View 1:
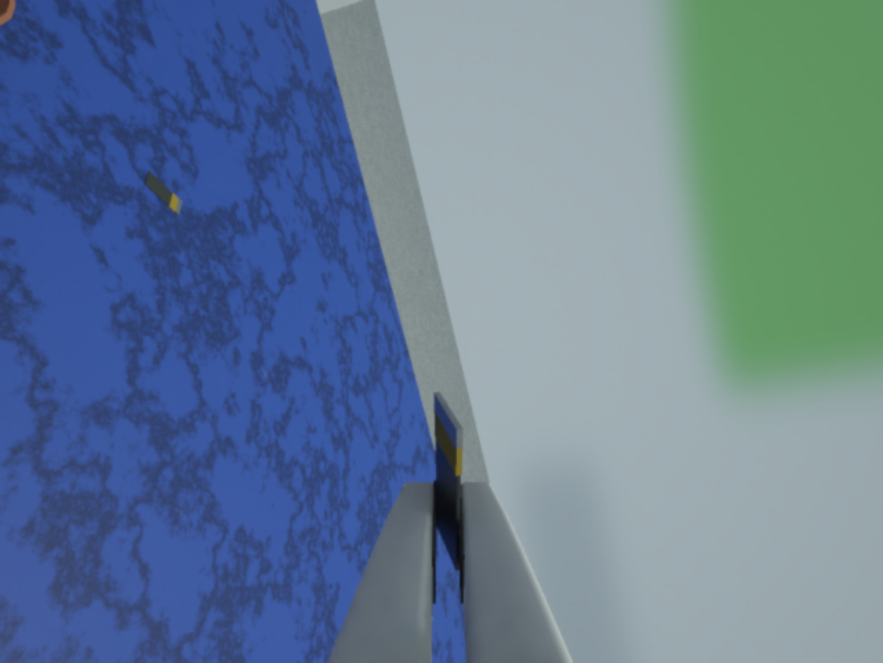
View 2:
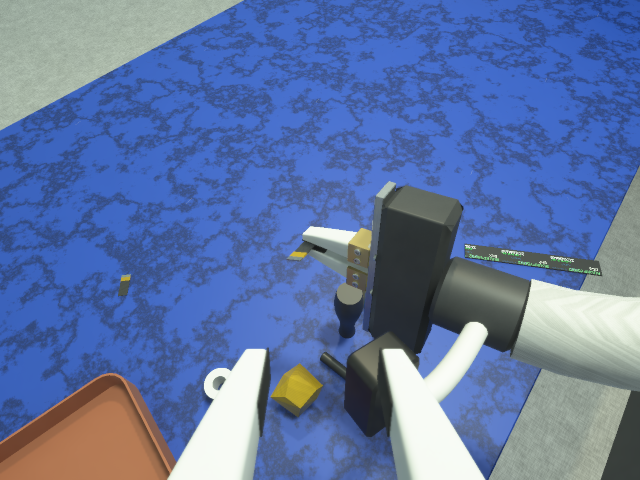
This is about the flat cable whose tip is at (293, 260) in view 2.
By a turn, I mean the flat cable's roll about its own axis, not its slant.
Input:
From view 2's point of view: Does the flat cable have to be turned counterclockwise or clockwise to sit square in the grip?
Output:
Clockwise
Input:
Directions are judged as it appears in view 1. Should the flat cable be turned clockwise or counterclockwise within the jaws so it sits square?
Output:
Clockwise
